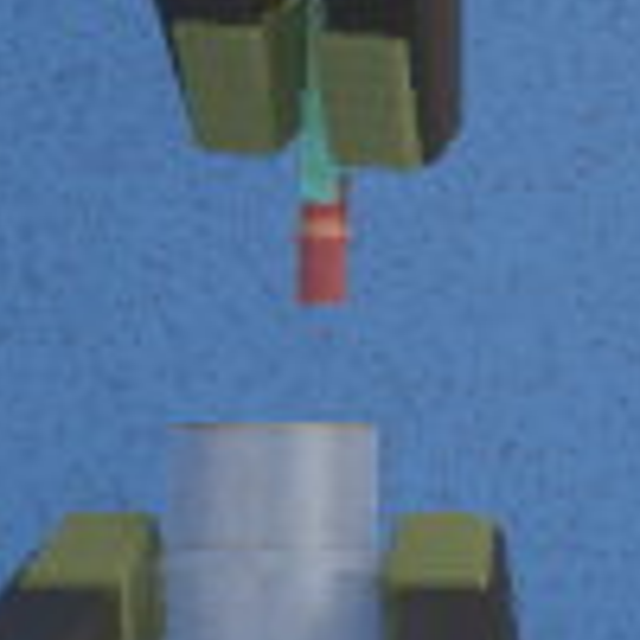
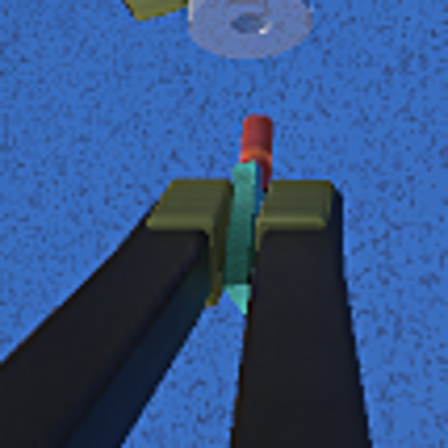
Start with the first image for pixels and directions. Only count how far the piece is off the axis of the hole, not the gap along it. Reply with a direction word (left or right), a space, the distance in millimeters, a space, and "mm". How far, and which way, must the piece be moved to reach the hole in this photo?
left 4.1 mm

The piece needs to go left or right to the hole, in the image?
Left

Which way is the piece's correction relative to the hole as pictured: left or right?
Left

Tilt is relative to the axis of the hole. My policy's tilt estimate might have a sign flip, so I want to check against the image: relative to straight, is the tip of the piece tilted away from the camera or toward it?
The tip is tilted away from the camera.

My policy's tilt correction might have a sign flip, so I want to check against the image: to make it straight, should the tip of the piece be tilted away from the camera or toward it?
The tip should be tilted toward the camera.

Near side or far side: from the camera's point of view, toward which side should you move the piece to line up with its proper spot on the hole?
Near side

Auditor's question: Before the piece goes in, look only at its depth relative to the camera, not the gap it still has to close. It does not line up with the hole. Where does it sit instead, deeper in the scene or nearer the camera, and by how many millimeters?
Deeper in the scene, 7.7 mm

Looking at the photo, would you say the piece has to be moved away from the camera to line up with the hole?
No
